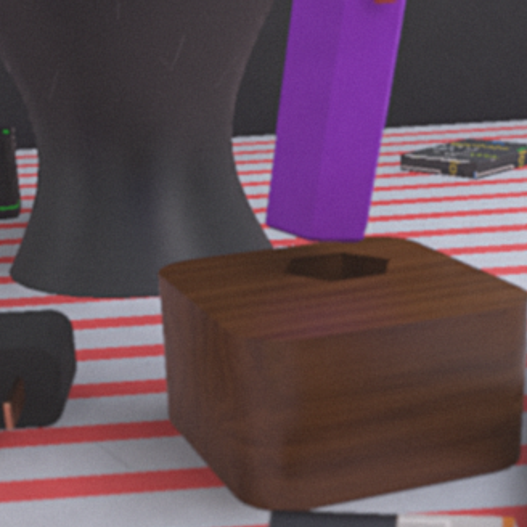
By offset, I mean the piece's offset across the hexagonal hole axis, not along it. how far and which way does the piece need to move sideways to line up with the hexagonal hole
5 mm right
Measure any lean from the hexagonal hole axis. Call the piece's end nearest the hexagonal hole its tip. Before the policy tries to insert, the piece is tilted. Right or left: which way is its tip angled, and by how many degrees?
Left, 9 degrees
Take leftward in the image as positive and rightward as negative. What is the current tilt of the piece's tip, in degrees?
9°
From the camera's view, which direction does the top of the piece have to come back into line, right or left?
Left
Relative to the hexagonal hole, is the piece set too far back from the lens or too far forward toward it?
Too far back from the lens, 4 mm.
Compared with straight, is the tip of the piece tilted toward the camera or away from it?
The tip is tilted 2° away from the camera.
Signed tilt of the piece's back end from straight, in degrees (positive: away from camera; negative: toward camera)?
-2°
